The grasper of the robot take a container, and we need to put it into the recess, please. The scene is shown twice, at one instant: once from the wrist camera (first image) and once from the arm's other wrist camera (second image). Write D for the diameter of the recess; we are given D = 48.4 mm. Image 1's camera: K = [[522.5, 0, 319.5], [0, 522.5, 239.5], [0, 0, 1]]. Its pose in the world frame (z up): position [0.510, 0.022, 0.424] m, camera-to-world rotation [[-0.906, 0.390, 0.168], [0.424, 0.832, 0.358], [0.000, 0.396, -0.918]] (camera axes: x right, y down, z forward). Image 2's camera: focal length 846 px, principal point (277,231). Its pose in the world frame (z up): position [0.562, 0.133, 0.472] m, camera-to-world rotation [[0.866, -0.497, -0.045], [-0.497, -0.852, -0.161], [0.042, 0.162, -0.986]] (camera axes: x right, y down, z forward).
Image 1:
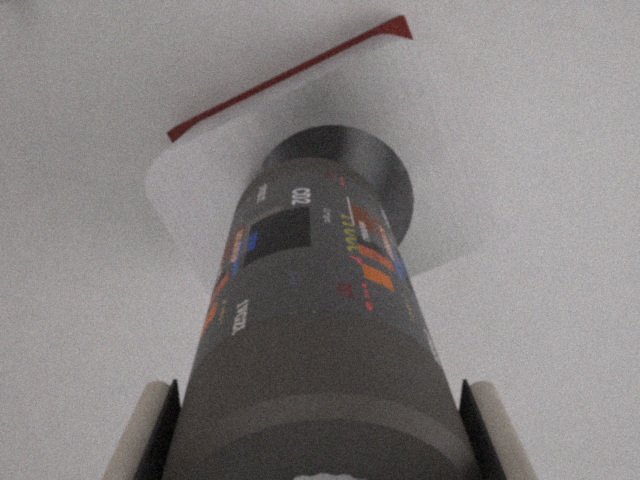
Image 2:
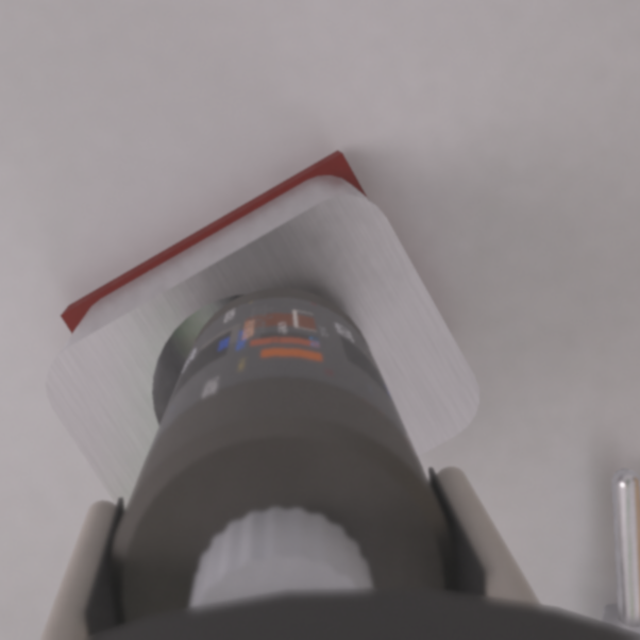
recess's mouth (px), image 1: (332,206)
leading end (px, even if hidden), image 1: (309,227)
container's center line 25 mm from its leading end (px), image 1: (311,271)
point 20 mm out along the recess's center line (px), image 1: (333,232)
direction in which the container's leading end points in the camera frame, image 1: [-0.04, -0.45, 0.89]
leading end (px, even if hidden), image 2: (280,378)
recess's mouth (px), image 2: (253,392)
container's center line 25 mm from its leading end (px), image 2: (280,413)
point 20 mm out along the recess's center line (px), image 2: (254,424)
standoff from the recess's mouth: 5.4 mm
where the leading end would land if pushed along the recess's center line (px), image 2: (279,371)
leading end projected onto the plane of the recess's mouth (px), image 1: (309,221)
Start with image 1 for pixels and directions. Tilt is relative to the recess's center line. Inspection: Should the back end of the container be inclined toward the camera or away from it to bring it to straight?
The back end should be inclined 3° toward the camera.
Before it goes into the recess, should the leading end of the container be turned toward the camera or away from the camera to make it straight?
away
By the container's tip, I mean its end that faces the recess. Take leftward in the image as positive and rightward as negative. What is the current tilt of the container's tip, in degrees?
2°
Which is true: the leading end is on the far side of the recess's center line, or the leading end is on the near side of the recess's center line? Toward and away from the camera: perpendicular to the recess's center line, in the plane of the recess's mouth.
far side
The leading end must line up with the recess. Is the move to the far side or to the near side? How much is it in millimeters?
4.5 mm to the near side
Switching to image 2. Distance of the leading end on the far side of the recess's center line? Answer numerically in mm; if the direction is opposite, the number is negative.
-4.6
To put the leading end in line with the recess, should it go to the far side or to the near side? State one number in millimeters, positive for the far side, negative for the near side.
4.6
